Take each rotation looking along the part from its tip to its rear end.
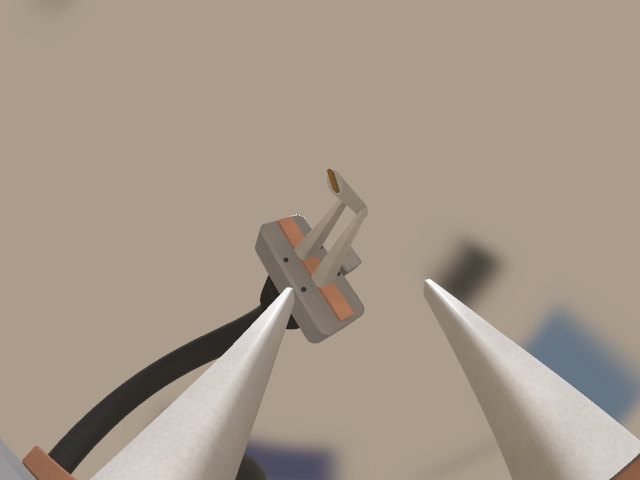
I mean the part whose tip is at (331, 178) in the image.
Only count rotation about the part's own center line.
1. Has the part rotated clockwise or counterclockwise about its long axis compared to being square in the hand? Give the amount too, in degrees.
19 deg clockwise

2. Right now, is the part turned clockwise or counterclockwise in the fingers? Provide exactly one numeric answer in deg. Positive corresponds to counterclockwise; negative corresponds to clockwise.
-19

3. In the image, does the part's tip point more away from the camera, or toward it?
Toward
